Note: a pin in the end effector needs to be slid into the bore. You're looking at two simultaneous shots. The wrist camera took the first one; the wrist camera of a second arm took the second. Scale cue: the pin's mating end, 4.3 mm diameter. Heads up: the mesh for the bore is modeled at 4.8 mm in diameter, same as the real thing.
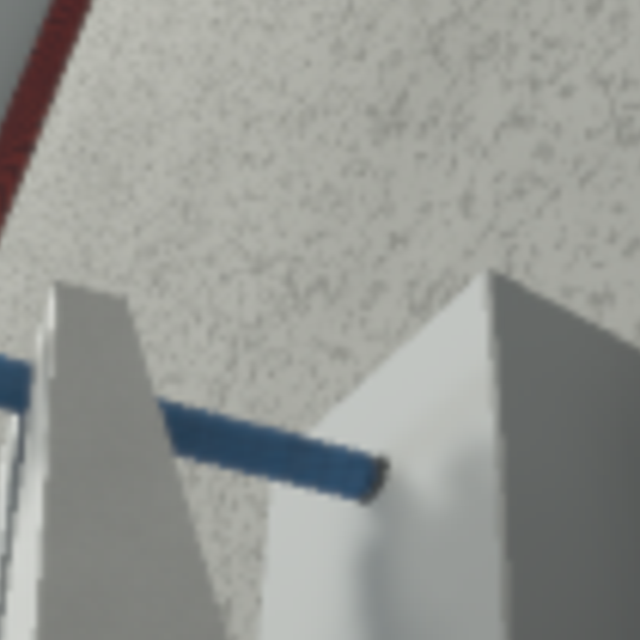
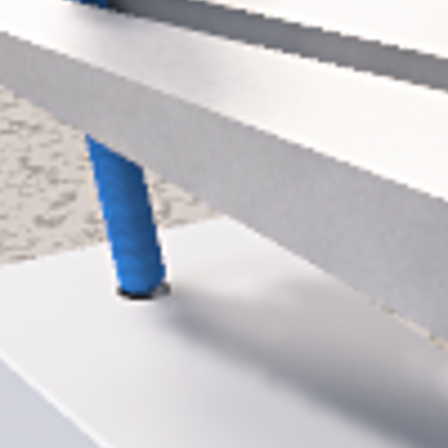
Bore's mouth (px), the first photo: (371, 479)
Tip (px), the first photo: (367, 477)
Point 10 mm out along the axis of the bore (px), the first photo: (272, 434)
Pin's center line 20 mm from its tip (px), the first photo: (141, 420)
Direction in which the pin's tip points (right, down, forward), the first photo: [0.95, 0.29, 0.12]
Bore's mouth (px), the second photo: (144, 289)
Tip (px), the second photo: (144, 285)
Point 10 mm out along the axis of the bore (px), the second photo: (139, 184)
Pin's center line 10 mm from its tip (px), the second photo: (122, 187)
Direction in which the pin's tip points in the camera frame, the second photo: [0.17, 0.87, 0.47]
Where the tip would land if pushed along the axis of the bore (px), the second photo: (144, 289)
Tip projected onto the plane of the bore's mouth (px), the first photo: (371, 479)
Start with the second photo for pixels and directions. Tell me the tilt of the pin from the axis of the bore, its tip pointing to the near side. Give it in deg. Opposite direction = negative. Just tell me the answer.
-7.4
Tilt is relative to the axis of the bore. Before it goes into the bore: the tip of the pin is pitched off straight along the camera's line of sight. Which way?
Away from the lens
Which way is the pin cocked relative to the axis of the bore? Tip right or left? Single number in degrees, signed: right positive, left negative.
8.5
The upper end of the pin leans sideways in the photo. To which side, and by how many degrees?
Left, 8.5°
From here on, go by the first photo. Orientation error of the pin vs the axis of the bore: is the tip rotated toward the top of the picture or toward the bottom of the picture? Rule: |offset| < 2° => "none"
Up
